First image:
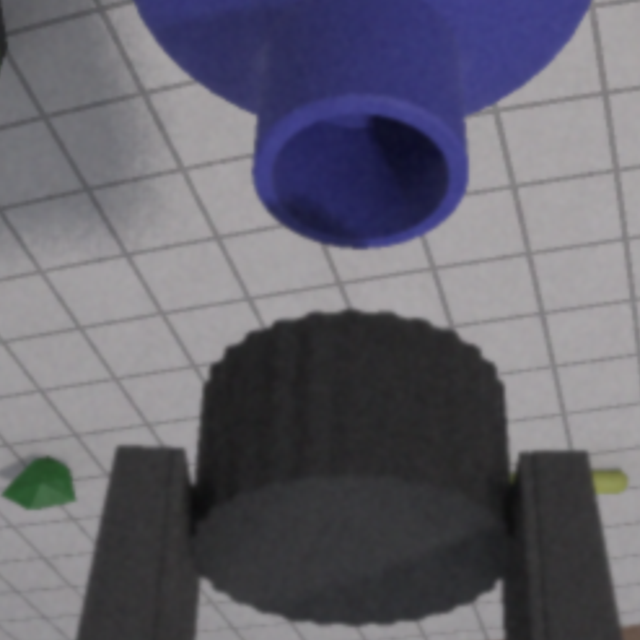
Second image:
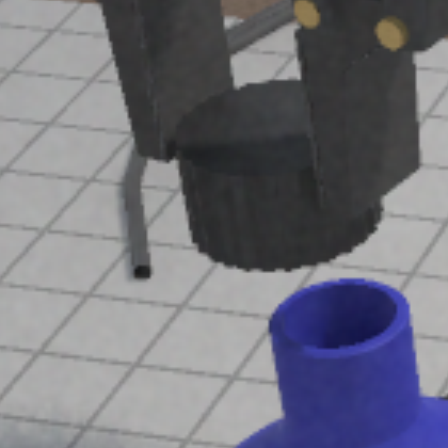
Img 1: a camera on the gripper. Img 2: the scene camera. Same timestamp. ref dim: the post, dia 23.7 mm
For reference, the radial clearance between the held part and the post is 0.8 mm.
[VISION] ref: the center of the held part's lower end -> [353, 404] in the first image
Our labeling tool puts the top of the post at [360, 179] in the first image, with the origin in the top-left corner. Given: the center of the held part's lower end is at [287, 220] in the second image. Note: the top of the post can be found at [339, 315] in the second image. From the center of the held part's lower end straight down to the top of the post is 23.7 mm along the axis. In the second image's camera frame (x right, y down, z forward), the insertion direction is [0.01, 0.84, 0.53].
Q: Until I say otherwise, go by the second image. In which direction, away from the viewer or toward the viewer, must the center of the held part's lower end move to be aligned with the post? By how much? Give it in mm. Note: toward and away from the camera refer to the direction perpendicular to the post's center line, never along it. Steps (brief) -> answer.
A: The second image: leading end at [287, 220], post at [339, 315]
The first image: leading end at [353, 404], post at [360, 179]
Let g be the gap along the axis, d the offset away from the second image's camera, and s the offset to the right in the second image
s ≈ -6.0 mm
In the second image it looks 16.6 mm out along the axis: 0.83 g + 0.55 d = 16.6
In the first image it looks 22.7 mm out along the axis: 0.71 g - 0.52 d - 0.48 s = 22.7
Solving: g = 23.8 mm, d = -5.7 mm
Final answer: Away, 5.7 mm
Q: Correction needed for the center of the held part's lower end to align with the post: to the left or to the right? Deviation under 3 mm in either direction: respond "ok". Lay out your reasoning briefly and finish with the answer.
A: Leading end at [287, 220], post at [339, 315]
Gap along the axis ≈ 23.7 mm
Pushed straight on, it lands at [306, 339]
Its miss has a component of 36.3 px to the left
Scale that way ≈ 6.07 px/mm
Offset = 36.3 / 6.07 = 6.0 mm
Final answer: Right
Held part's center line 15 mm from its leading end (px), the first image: [352, 534]
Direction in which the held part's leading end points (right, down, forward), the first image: [0.01, -0.82, 0.57]
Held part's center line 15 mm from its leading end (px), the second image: [274, 140]
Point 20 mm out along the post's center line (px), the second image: [324, 215]
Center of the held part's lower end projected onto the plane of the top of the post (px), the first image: [355, 231]
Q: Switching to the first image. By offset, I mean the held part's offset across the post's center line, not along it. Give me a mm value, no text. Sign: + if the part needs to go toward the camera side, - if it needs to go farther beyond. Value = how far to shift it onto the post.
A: 8.3
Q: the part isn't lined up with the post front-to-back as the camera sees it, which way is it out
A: back, away from the camera
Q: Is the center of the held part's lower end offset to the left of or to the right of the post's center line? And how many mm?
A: Left, 0.5 mm
